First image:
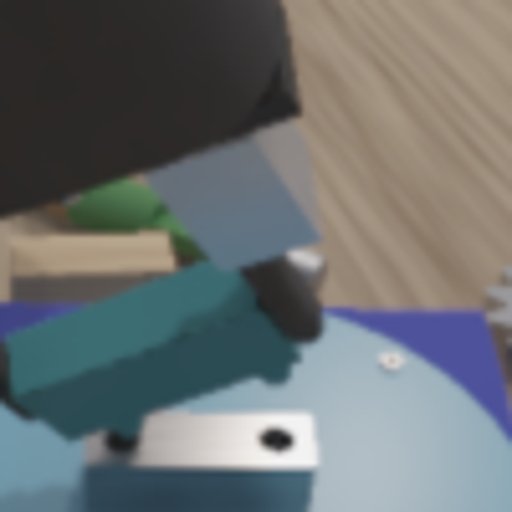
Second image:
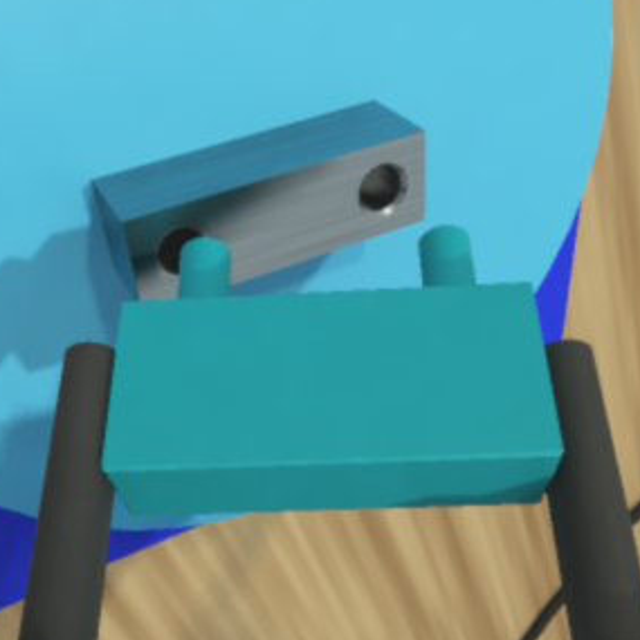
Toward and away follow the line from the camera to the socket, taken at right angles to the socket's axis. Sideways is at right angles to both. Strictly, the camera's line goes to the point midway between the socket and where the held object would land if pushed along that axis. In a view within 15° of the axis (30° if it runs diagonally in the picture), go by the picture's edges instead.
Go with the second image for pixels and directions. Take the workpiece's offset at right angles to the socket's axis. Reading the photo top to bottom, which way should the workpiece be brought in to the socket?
Toward the bottom

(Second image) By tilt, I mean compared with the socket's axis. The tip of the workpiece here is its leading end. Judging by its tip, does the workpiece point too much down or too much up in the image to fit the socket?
up

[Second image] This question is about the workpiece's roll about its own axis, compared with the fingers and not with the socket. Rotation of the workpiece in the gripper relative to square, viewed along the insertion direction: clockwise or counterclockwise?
Counterclockwise

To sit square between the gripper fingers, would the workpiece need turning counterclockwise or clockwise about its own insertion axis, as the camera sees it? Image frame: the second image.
Clockwise

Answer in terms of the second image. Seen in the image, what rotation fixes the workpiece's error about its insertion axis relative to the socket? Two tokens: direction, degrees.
clockwise 4

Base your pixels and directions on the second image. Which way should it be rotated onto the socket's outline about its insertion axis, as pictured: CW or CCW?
CW

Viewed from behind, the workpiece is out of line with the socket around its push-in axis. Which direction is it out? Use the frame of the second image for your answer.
Counterclockwise
